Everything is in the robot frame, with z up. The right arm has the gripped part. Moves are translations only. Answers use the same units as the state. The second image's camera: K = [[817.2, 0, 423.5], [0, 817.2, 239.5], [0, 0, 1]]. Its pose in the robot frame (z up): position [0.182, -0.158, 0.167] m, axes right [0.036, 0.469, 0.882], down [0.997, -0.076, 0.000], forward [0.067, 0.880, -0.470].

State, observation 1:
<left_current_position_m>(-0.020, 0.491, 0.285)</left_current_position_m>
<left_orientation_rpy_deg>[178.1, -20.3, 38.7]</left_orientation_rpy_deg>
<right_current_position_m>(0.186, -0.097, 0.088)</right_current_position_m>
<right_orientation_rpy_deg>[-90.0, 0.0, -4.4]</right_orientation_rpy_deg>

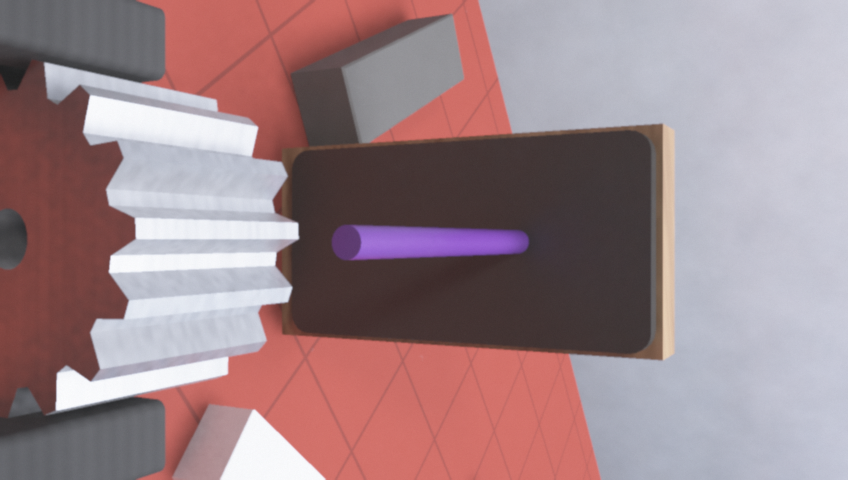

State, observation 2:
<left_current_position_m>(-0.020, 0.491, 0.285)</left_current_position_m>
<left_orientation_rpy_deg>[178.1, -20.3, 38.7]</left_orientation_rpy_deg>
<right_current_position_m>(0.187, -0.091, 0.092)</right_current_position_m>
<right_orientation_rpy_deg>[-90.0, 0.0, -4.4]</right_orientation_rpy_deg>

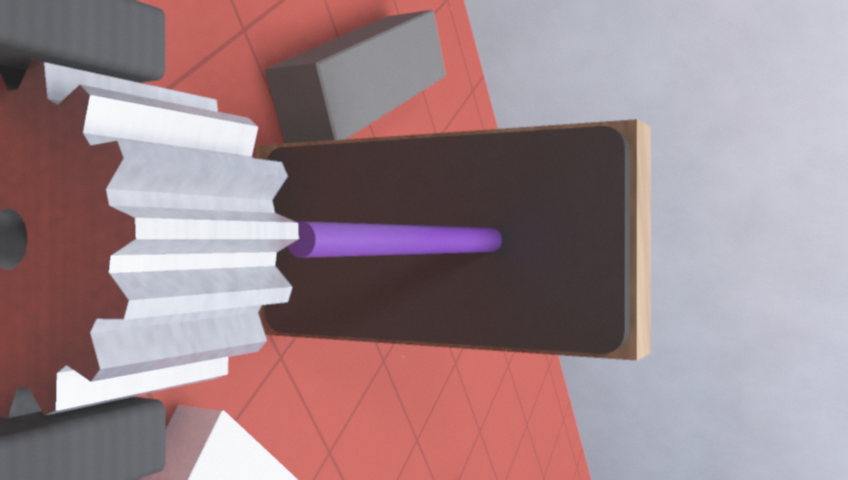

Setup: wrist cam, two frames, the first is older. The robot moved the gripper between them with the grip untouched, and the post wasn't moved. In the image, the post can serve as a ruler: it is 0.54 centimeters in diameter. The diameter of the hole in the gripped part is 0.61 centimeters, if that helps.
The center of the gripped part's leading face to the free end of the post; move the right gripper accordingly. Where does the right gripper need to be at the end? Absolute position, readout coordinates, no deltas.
(0.189, -0.067, 0.092)
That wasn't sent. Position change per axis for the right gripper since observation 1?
(0.001, 0.006, 0.004)
